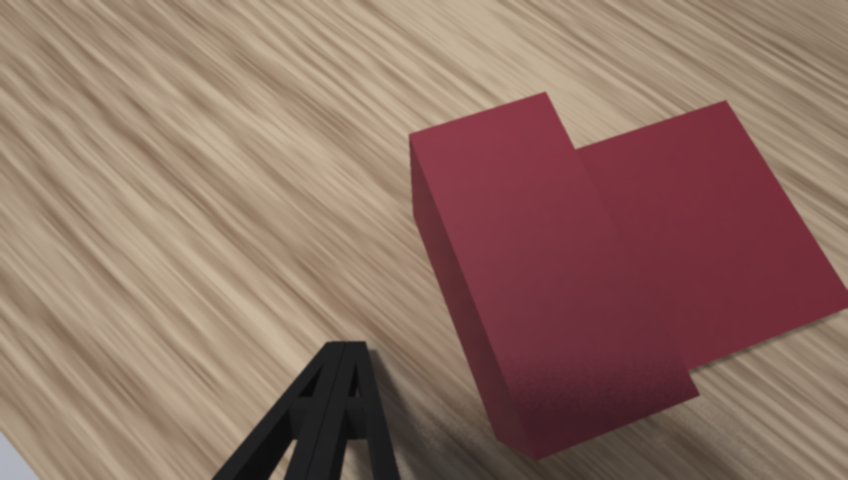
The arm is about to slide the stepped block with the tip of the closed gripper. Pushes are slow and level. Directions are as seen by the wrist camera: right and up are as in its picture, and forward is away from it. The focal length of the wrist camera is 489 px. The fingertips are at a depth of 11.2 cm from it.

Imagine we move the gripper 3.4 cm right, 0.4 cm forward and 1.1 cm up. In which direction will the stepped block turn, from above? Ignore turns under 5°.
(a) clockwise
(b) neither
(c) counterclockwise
b

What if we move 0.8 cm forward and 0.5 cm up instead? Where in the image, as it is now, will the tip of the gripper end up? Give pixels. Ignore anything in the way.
[352, 323]

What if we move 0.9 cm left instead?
[309, 351]
